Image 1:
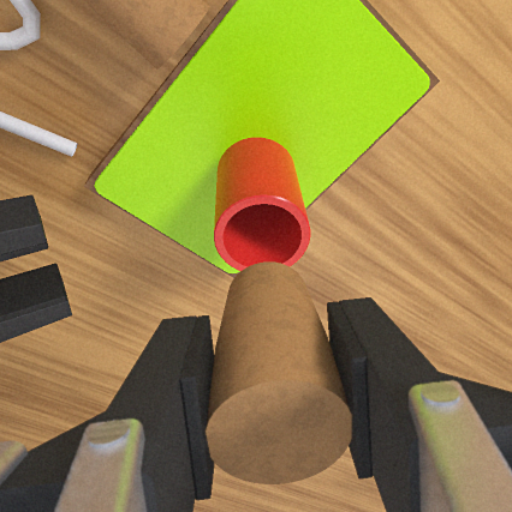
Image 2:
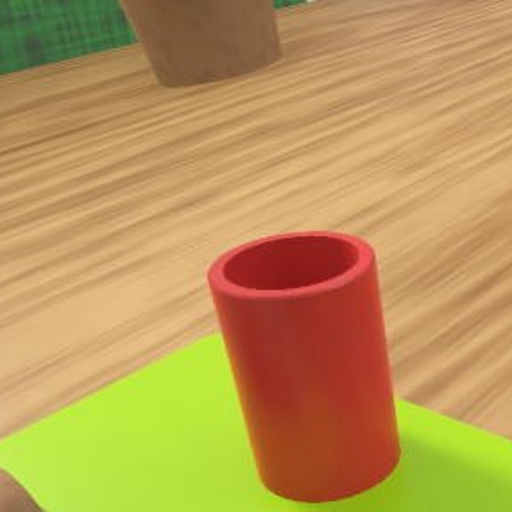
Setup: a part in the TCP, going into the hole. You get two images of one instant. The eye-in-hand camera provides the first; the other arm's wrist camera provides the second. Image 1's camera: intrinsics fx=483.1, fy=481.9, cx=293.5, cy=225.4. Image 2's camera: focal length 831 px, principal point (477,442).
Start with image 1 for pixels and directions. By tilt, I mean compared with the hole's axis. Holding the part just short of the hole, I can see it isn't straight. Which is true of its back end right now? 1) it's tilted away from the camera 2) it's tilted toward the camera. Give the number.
2
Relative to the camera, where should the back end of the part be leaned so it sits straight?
Away from the camera
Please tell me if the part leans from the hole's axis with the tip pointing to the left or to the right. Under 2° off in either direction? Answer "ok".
ok
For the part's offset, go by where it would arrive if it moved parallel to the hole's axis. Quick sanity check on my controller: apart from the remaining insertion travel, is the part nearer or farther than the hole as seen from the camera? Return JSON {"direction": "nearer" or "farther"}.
{"direction": "nearer"}
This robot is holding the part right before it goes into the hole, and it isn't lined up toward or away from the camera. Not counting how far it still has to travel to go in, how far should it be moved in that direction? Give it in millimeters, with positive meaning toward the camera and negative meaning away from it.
-5.0 mm
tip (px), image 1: (267,295)
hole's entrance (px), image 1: (262,237)
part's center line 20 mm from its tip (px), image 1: (272,350)
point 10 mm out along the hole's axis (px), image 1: (264,257)
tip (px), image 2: (221,69)
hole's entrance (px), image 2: (291,261)
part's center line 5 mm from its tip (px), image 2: (209,34)
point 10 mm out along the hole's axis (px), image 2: (281,206)
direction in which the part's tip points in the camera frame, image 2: [0.16, 0.80, 0.58]
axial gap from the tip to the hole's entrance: 32.3 mm
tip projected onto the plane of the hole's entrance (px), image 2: (263,264)
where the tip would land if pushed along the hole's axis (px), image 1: (260,224)
